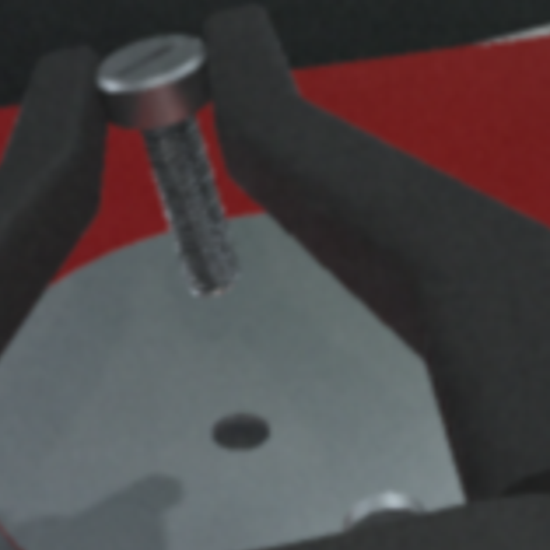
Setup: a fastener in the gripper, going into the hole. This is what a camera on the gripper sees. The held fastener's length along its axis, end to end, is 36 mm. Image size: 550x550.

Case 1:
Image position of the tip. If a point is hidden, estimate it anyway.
[214, 281]
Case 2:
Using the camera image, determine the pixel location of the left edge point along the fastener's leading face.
[188, 286]
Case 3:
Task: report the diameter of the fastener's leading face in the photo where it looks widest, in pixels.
54 px
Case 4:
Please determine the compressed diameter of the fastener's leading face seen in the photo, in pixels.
29 px
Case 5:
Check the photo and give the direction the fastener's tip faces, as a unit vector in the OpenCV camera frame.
[0.26, 0.91, 0.31]
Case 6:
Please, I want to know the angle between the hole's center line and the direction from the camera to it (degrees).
50 degrees
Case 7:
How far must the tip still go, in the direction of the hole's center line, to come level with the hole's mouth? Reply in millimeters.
28.9 mm
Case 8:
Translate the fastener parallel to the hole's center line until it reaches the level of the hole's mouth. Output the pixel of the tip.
[222, 435]
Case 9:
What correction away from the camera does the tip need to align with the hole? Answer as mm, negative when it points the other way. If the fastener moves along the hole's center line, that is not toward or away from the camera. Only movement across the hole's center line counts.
0.7
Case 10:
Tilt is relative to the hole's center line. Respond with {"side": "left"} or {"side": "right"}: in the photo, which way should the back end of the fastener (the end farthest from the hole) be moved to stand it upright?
{"side": "right"}
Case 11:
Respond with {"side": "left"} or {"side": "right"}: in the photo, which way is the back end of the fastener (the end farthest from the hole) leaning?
{"side": "left"}
